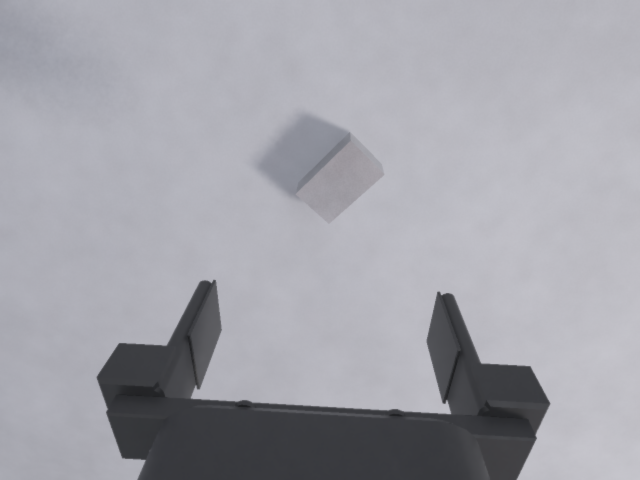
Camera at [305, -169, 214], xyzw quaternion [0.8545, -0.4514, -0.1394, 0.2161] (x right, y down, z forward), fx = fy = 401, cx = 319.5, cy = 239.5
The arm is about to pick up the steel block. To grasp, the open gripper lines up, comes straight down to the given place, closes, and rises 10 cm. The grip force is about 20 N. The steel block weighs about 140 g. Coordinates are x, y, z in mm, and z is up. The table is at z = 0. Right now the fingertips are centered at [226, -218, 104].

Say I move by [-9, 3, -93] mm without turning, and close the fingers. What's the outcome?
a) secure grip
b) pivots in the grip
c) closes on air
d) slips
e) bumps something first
d

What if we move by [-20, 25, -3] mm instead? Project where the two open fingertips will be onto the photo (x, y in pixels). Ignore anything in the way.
[135, 303] and [339, 314]

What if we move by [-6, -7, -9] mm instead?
[234, 309] and [429, 319]

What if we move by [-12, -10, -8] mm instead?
[233, 324] and [426, 335]

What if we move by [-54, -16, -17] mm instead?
[208, 373] and [371, 382]
